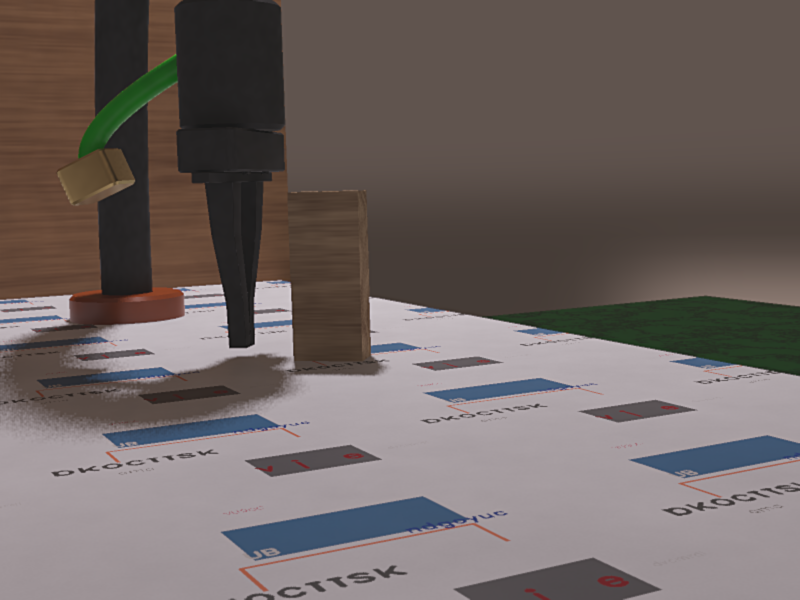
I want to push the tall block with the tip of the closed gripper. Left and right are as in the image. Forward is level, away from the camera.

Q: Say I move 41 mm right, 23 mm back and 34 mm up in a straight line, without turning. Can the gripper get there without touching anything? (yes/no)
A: no
